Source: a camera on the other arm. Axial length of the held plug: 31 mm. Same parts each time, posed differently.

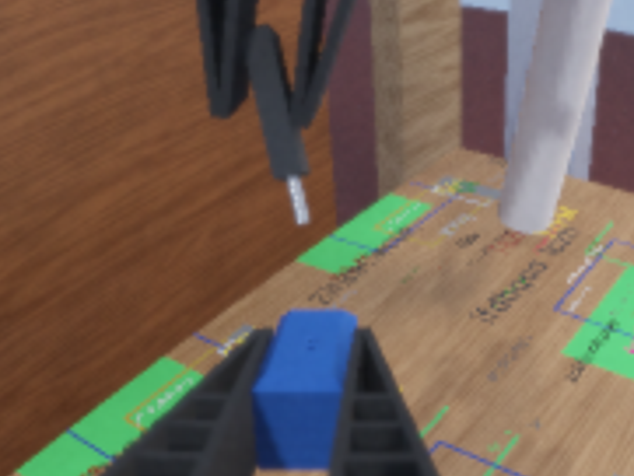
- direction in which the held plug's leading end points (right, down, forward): [0.22, 0.96, 0.18]

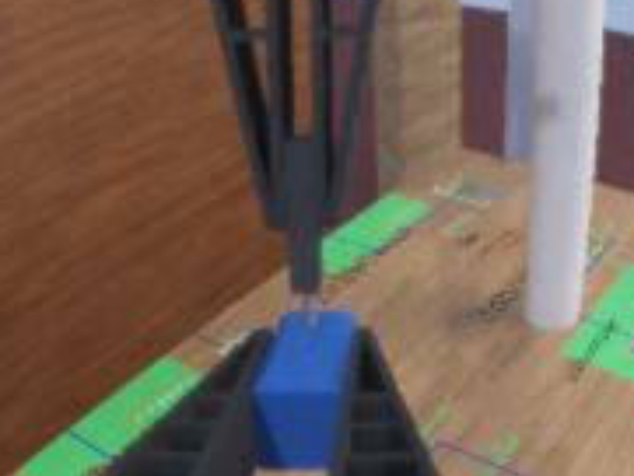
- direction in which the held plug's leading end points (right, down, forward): [0.00, 0.91, 0.41]

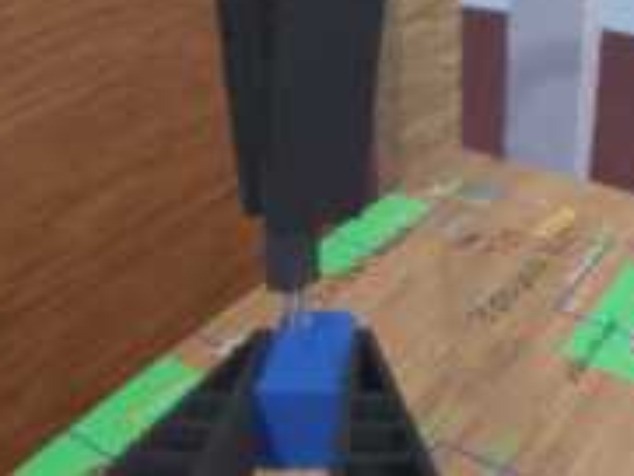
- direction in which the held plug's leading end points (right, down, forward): [0.00, 0.91, 0.41]

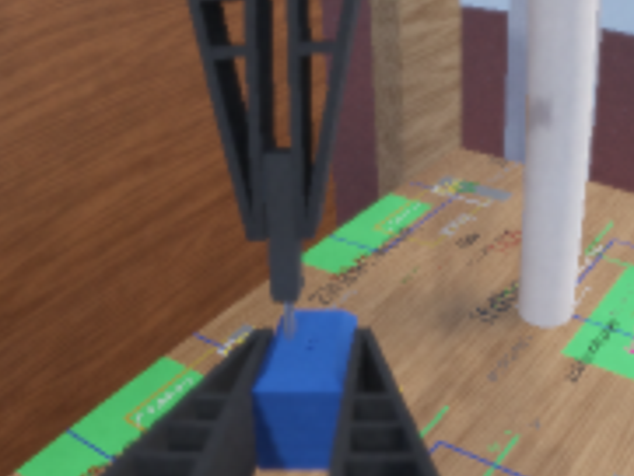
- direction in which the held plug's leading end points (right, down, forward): [0.00, 0.91, 0.41]

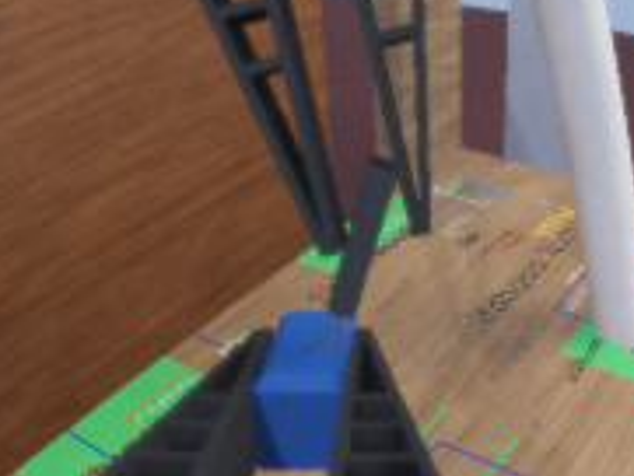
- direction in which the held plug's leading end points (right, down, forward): [-0.28, 0.83, 0.48]

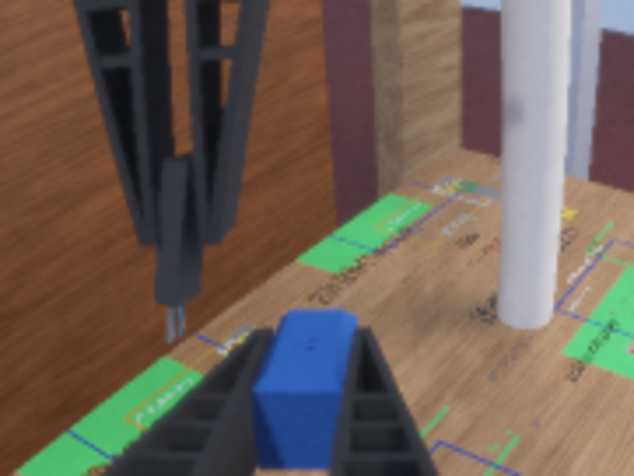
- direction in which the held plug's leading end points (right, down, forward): [-0.16, 0.90, 0.41]

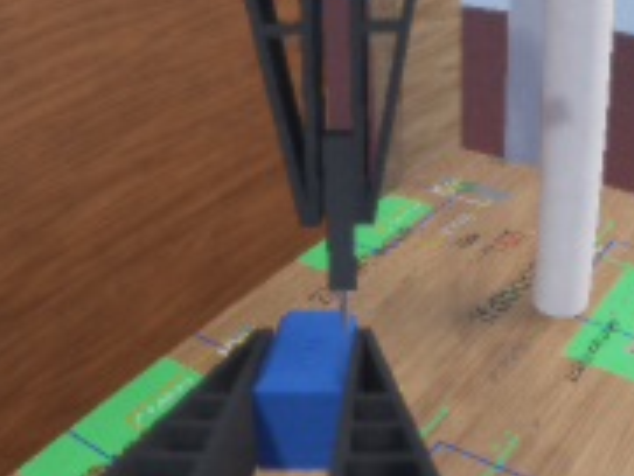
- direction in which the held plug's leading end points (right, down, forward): [0.01, 0.90, 0.43]
